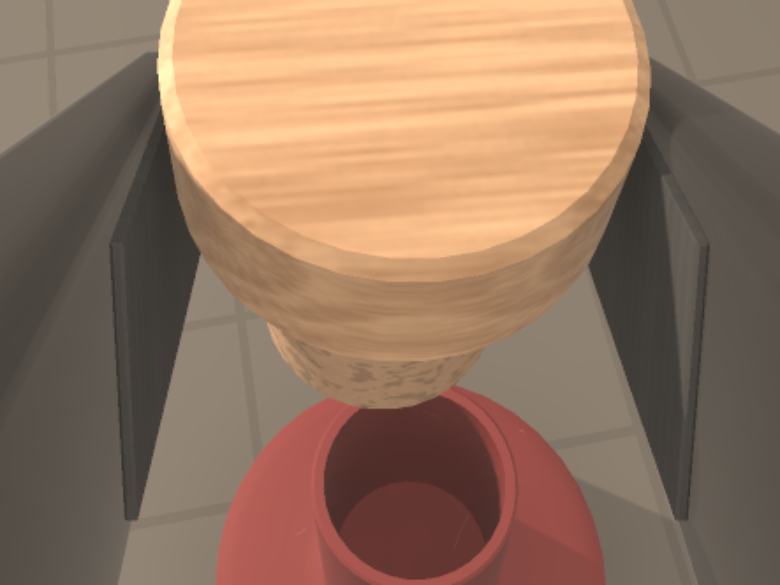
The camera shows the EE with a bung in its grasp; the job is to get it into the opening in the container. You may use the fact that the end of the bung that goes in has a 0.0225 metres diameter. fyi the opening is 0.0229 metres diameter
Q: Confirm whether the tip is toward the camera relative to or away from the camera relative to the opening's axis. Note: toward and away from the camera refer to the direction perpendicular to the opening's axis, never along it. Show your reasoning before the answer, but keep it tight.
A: Tip at (379, 292), opening at (414, 481)
Gap along the axis ≈ 61.7 mm
Pushed straight in, it lands at (383, 499)
Its miss has a component of 19.0 px toward the camera
Scale that way ≈ 8.31 px/mm
Offset = 19.0 / 8.31 = 2.3 mm
Answer: toward
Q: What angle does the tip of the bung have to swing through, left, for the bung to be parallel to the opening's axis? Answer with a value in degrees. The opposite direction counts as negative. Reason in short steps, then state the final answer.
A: Tip at (379, 292)
30 mm back along its center line: (397, 119)
If it were straight, that would be at (377, 112)
The difference has a component of 20.5 px right
At about 14.37 px/mm, that's 20.5 / 14.37 = 1.4 mm
Its top leans asin(1.4 / 30) = 3° that way, so its tip points left
Answer: -3
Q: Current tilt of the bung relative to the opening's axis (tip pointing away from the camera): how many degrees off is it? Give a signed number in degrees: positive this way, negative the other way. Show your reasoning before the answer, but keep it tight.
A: Tip at (379, 292)
30 mm back along its center line: (397, 119)
If it were straight, that would be at (377, 112)
The difference has a component of 6.5 px toward the camera
At about 12.39 px/mm, that's 6.5 / 12.39 = 0.5 mm
Its top leans asin(0.5 / 30) = 1° that way, so its tip points away from the camera
Answer: 1
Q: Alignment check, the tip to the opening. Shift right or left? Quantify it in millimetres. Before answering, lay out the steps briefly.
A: Tip at (379, 292), opening at (414, 481)
Gap along the axis ≈ 61.7 mm
Pushed straight in, it lands at (383, 499)
Its miss has a component of 31.1 px left
Scale that way ≈ 7.99 px/mm
Offset = 31.1 / 7.99 = 3.9 mm
Answer: right, 3.9 mm
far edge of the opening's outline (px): (415, 391)
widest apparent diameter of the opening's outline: 189 px
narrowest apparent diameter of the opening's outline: 181 px
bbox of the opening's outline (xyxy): [323, 391, 505, 579]
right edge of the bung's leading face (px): (495, 297)
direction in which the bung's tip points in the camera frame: [-0.03, 0.61, 0.79]
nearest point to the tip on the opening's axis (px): (424, 269)
